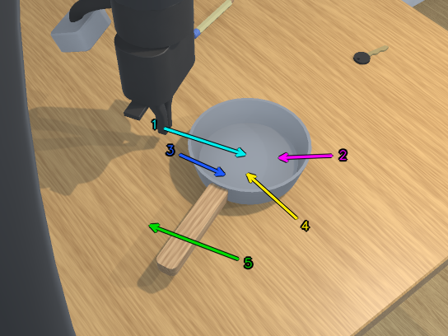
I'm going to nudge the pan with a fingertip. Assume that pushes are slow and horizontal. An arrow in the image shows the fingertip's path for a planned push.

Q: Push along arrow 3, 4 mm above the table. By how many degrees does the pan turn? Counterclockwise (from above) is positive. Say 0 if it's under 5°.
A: 11
